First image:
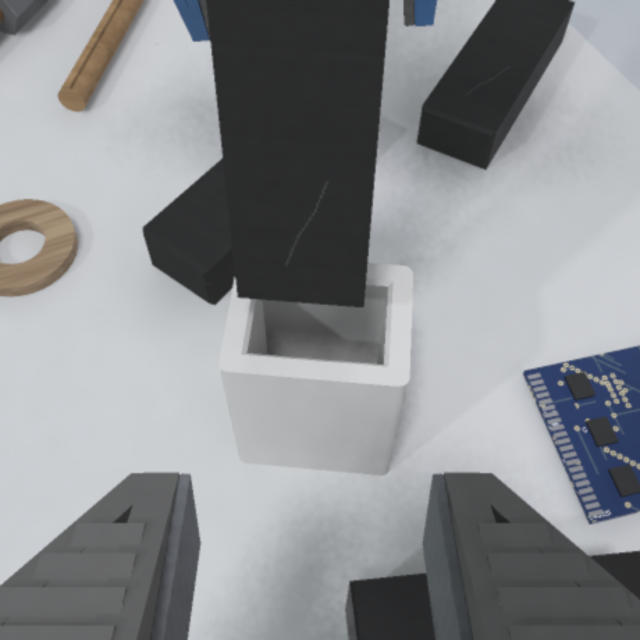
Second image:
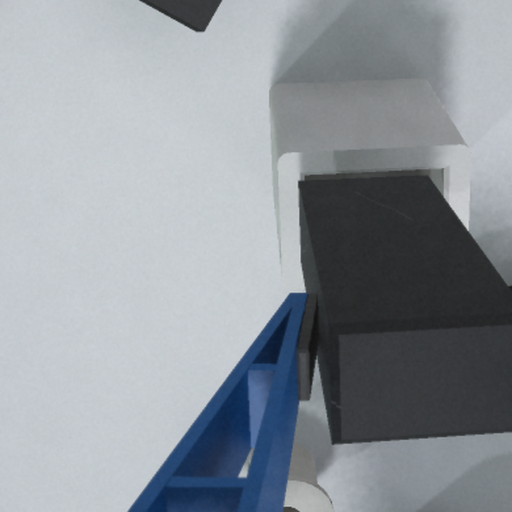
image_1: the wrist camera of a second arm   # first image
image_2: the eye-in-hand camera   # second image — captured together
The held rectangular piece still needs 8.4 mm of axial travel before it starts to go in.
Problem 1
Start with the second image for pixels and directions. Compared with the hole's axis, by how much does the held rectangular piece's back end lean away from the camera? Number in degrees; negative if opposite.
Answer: -7.7
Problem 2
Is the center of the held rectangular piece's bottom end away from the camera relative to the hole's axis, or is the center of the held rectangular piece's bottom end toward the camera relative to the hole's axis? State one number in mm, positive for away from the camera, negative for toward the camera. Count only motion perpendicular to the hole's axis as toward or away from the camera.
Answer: -5
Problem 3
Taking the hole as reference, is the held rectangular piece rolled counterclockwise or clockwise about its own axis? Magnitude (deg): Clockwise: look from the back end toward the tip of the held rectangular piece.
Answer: 0.2° clockwise
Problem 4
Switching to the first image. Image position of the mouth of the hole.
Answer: (319, 316)
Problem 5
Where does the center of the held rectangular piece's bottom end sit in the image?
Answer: (304, 277)
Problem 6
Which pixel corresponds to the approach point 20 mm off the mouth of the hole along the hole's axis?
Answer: (320, 259)
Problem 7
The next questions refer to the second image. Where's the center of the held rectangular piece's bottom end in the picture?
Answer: (363, 217)
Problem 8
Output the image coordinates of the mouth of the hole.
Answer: (375, 218)
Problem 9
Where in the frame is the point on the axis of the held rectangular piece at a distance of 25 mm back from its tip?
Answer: (378, 255)
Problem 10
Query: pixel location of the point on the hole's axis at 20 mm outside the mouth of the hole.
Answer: (388, 260)
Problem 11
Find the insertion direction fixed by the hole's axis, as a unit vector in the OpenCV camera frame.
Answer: [-0.12, -0.37, 0.92]
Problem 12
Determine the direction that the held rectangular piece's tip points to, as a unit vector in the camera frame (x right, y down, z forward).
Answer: [-0.11, -0.24, 0.96]
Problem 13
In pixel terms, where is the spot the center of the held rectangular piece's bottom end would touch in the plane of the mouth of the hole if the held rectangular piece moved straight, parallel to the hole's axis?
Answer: (358, 201)
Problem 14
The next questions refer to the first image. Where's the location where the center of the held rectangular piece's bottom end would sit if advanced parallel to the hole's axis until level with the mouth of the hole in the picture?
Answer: (305, 299)
